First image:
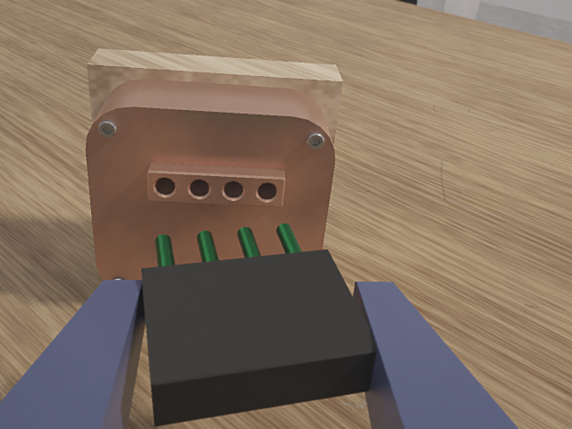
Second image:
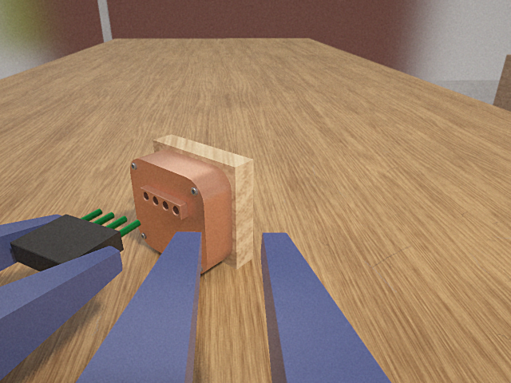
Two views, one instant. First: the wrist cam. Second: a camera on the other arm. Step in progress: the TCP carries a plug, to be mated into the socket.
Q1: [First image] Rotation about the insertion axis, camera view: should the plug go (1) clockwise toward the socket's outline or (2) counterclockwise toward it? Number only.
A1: 1
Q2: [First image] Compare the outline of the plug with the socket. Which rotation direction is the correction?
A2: Clockwise
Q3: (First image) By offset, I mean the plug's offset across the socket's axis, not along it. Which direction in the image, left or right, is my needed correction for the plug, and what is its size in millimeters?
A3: Left, 2 mm
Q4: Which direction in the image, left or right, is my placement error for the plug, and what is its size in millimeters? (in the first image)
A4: Right, 2 mm
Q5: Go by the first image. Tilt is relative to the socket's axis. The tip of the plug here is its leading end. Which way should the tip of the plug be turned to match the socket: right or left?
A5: Right
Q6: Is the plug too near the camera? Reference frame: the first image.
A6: Yes
